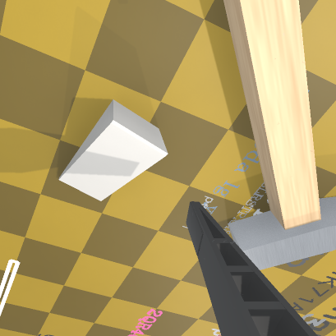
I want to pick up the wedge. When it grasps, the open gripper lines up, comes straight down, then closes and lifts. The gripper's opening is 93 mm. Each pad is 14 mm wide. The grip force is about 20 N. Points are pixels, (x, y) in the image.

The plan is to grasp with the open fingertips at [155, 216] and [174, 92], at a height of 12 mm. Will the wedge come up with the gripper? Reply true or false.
false
